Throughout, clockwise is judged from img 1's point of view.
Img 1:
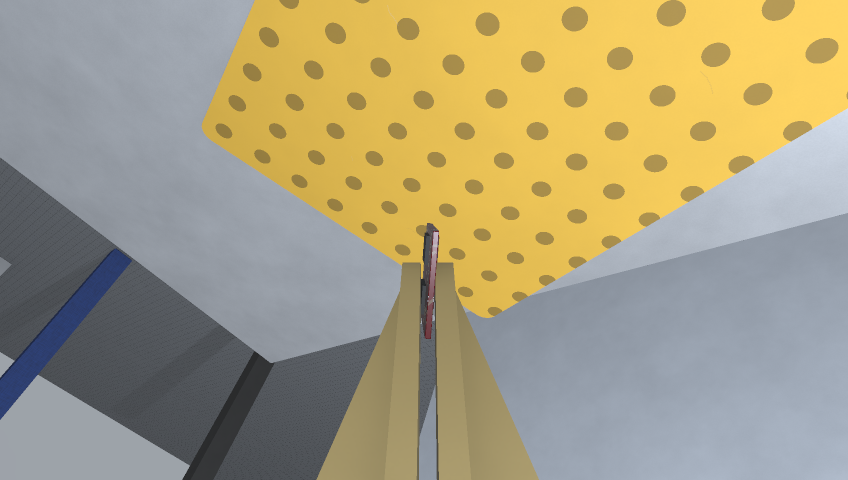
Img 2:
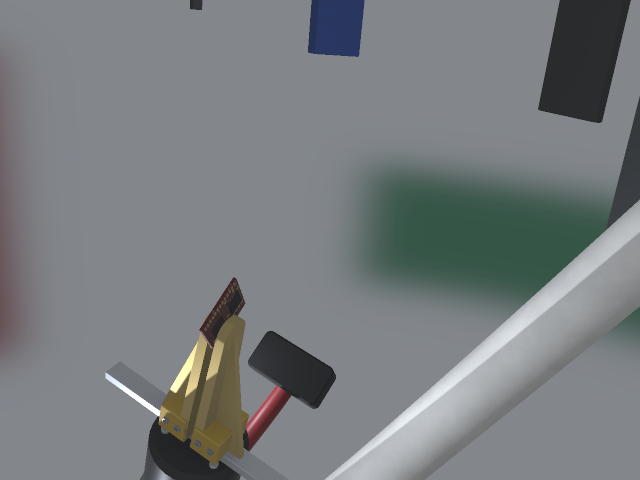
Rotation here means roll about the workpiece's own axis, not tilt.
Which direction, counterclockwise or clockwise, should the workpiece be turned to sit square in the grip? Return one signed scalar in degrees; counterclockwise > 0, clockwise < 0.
4
